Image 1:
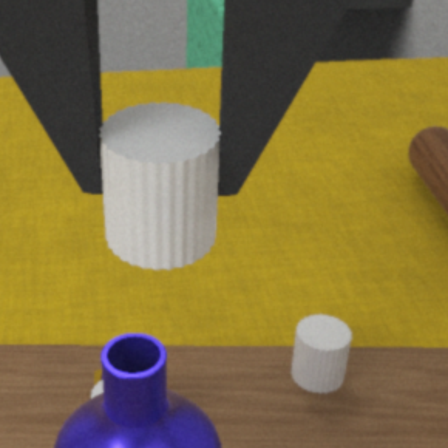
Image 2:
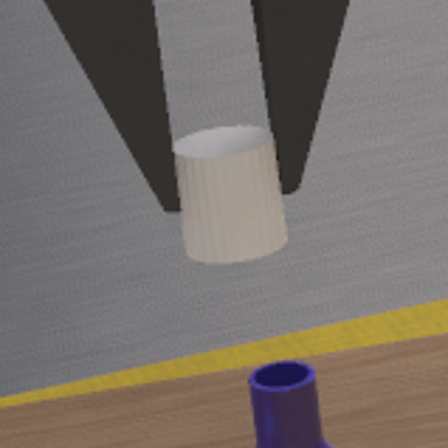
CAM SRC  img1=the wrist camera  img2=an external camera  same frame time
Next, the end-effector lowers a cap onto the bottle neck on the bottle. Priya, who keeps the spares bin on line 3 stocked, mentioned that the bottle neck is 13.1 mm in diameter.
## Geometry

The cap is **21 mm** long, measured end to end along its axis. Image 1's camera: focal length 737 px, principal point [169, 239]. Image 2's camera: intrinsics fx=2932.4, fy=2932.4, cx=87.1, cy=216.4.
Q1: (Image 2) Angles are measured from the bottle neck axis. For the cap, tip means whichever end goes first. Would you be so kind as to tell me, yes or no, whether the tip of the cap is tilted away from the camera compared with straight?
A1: No
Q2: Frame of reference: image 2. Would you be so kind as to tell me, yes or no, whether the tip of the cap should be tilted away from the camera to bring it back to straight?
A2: Yes
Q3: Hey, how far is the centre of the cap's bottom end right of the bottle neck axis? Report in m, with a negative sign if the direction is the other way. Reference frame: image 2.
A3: -0.0055
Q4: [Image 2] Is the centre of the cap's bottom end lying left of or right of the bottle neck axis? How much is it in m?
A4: left, 0.0055 m
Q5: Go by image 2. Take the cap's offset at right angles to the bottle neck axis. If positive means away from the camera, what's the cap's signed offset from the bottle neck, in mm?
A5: -1.1 mm
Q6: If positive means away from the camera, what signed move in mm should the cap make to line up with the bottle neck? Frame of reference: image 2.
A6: +1.1 mm
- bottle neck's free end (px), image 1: [133, 354]
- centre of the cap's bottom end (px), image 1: [160, 234]
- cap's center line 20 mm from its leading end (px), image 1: [160, 136]
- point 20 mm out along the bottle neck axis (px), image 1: [130, 273]
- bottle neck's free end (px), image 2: [281, 375]
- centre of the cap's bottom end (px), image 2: [236, 246]
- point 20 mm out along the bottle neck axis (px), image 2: [270, 280]
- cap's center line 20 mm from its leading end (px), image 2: [222, 146]
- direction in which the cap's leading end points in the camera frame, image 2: [0.15, 0.94, 0.30]
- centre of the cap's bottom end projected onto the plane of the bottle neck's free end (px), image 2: [253, 380]
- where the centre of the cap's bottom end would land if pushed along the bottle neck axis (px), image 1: [162, 352]
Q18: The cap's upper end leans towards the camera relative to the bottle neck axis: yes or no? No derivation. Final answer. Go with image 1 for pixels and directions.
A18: yes
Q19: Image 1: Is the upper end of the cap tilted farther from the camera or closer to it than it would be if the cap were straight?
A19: closer
